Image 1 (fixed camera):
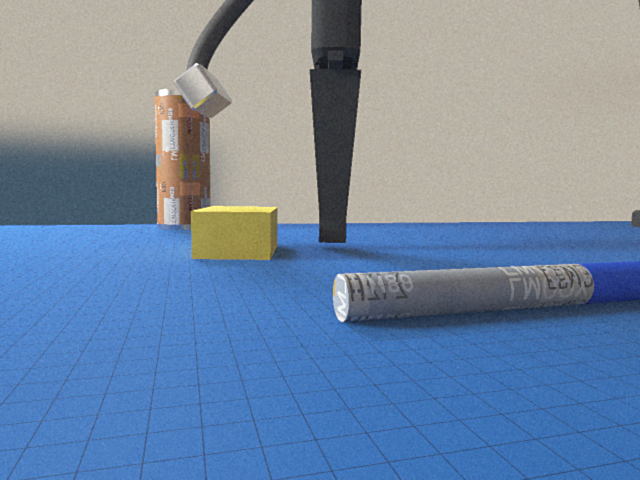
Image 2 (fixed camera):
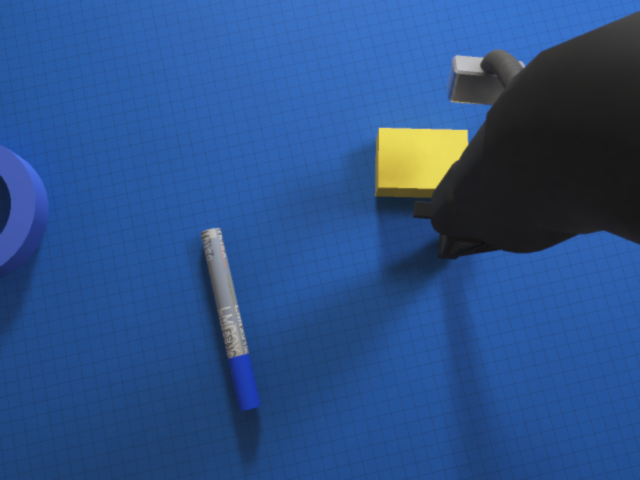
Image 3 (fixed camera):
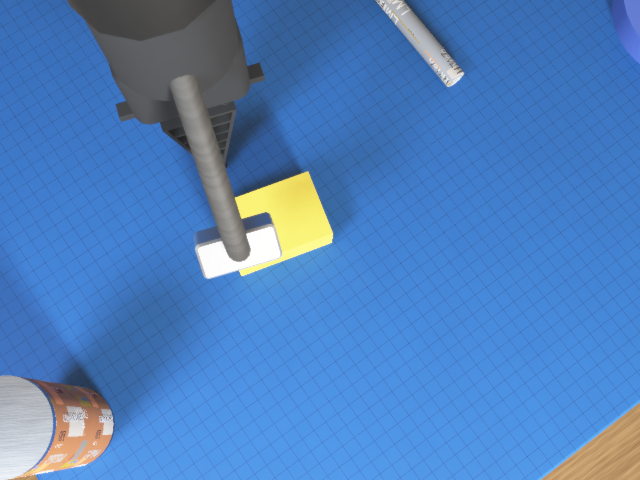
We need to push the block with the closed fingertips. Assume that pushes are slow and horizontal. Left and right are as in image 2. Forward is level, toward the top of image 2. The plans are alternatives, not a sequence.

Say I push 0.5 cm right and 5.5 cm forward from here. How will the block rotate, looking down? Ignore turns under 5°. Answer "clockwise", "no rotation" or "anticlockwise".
anticlockwise

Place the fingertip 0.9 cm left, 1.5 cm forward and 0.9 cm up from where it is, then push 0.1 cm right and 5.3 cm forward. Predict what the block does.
It slides, and turns counterclockwise by about 30° (seen from above).

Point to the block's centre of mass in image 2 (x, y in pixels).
(420, 163)

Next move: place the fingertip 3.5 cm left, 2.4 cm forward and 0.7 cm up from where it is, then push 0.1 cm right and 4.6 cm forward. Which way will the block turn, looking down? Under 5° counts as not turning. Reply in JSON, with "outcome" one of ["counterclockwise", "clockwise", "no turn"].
{"outcome": "clockwise"}

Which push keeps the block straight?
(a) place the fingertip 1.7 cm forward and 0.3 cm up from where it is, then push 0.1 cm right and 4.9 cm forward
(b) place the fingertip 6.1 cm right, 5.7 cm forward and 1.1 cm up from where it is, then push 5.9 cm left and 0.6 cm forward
(b)

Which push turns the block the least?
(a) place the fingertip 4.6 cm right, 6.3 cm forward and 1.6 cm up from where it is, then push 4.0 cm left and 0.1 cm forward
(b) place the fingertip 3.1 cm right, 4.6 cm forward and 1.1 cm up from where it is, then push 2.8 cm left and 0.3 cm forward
(a)
